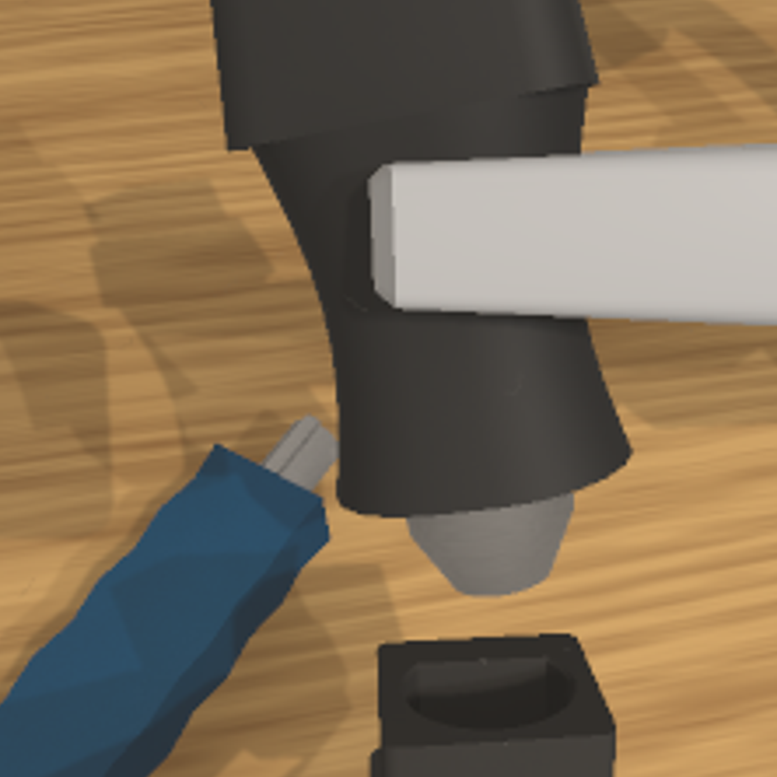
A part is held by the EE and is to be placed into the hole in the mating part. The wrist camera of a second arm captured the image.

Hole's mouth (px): [488, 684]
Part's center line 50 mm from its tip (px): [406, 48]

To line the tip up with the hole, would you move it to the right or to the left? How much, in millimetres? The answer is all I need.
Left, 1.5 mm

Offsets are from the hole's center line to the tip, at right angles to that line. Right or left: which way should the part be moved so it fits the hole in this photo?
left

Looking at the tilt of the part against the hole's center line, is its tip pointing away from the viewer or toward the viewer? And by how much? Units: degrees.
Away, 1 deg

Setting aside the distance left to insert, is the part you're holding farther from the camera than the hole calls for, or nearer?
Farther

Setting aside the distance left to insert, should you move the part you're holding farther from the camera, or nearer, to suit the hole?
Nearer
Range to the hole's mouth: 11.1 cm

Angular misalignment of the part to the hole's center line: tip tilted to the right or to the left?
Right
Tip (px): [502, 575]

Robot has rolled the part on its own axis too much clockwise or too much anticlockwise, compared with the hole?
clockwise

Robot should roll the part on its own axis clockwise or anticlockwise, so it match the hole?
anticlockwise
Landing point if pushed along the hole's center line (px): [501, 675]
